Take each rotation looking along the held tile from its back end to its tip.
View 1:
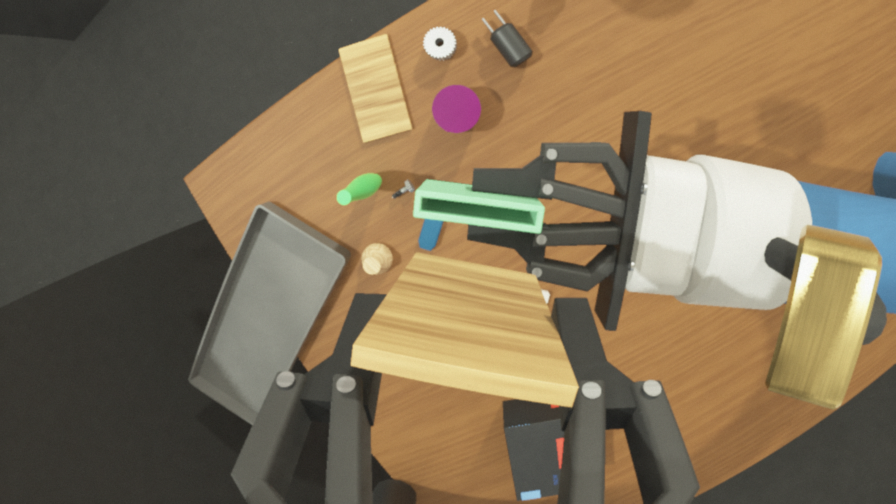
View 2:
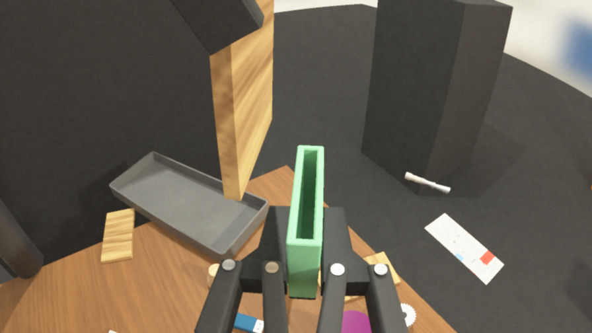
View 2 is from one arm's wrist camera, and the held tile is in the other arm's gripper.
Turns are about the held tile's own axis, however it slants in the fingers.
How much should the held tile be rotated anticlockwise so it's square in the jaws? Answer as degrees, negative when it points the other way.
10
